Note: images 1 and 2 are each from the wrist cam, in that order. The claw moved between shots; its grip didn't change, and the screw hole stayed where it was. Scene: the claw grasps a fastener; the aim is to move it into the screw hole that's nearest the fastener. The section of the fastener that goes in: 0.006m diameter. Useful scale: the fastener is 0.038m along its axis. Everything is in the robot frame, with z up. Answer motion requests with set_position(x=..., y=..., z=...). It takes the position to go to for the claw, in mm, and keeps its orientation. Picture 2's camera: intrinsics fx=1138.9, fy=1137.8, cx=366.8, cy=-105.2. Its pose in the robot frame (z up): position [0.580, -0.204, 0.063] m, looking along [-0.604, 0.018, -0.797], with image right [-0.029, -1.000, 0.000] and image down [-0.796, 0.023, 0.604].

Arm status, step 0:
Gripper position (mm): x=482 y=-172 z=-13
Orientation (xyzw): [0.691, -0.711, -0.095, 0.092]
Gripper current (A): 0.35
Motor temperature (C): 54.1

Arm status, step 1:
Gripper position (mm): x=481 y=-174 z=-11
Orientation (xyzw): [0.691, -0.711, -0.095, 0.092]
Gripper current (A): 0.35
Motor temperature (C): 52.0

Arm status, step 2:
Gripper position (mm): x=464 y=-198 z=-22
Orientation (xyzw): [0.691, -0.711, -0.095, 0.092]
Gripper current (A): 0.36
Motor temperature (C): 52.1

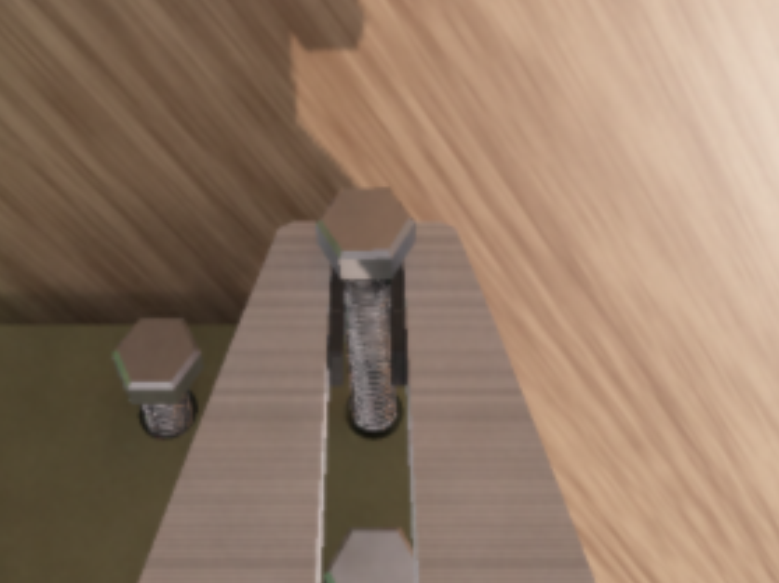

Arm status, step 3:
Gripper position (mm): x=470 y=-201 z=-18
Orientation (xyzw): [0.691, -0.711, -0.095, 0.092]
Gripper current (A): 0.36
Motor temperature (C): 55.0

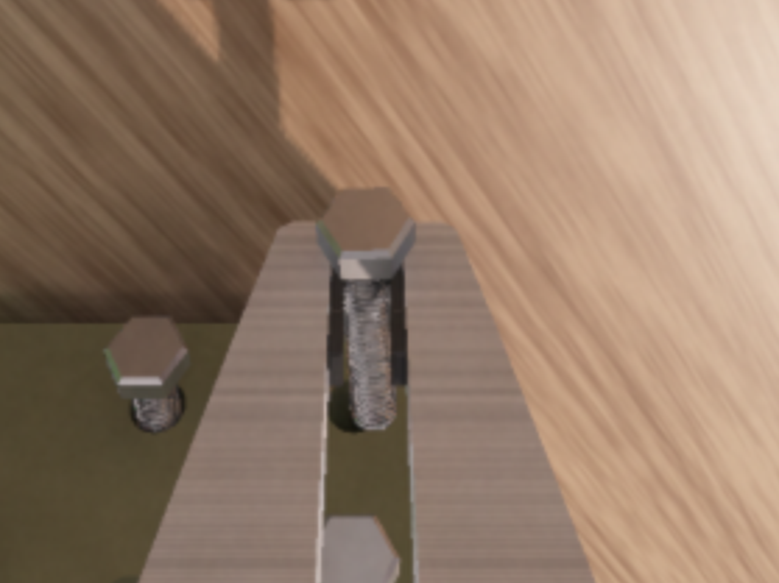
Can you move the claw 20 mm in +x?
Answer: set_position(x=490, y=-201, z=-18)
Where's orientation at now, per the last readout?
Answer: [0.691, -0.711, -0.095, 0.092]
